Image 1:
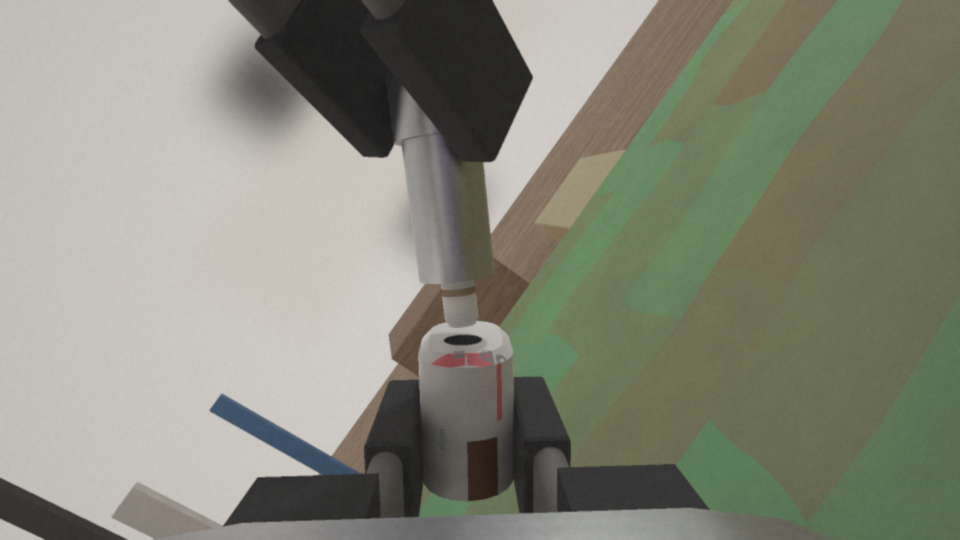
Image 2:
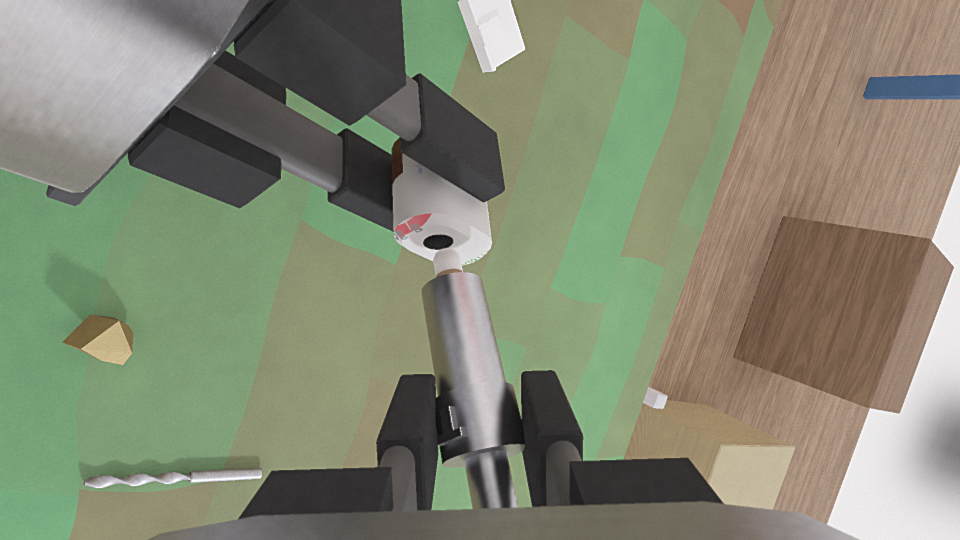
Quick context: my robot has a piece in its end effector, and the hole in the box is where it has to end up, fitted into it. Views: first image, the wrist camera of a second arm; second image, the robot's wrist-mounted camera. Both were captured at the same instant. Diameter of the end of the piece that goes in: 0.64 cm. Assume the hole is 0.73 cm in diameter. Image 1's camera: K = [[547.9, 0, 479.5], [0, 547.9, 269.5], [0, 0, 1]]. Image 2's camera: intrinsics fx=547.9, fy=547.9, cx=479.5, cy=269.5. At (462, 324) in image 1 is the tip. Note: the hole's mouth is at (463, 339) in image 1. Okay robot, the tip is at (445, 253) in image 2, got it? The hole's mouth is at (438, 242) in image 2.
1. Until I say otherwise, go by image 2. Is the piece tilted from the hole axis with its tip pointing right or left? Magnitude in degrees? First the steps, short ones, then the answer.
Tip at (445, 253)
50 mm back along its center line: (487, 469)
If it were straight, that would be at (462, 474)
The difference has a component of 25.7 px right
At about 5.06 px/mm, that's 25.7 / 5.06 = 5.1 mm
Its back end leans asin(5.1 / 50) = 6° that way, so its tip points left
=> Left, 6 deg
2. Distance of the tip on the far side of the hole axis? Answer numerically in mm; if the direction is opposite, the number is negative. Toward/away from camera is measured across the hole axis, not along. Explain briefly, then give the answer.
Image 2: tip at (445, 253), hole at (438, 242)
Image 1: tip at (462, 324), hole at (463, 339)
Let g be the gap along the axis, d the offset away from image 2's camera, and s the offset to the right in image 2
s ≈ 1.5 mm
In image 2 it looks 2.9 mm out along the axis: 0.86 g + 0.5 d = 2.9
In image 1 it looks 0.0 mm across the axis (right is positive): 0.65 d - 0.76 s = 0.0
Solving: g = 2.4 mm, d = 1.8 mm
=> 1.8
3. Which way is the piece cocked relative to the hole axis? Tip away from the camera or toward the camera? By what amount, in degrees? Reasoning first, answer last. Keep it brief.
Tip at (445, 253)
50 mm back along its center line: (487, 469)
If it were straight, that would be at (462, 474)
The difference has a component of 0.7 px toward the camera
At about 0.65 px/mm, that's 0.7 / 0.65 = 1.1 mm
Its back end leans asin(1.1 / 50) = 1° that way, so its tip points away from the camera
=> Away, 1 deg
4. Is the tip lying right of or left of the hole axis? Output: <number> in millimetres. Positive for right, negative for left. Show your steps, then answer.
Tip at (445, 253), hole at (438, 242)
Gap along the axis ≈ 2.4 mm
Pushed straight in, it lands at (444, 245)
Its miss has a component of 6.2 px right
Scale that way ≈ 4.18 px/mm
Offset = 6.2 / 4.18 = 1.5 mm
=> 1.5
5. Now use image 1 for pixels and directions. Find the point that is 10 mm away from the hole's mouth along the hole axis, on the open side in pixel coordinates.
(461, 287)
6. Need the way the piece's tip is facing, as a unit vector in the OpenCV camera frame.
[0.11, 0.99, 0.12]
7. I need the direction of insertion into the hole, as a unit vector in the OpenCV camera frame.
[0.02, 0.99, 0.16]
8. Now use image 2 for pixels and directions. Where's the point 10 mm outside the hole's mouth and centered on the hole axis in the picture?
(441, 279)
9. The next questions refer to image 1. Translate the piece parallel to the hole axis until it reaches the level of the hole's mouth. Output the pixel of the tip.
(462, 336)
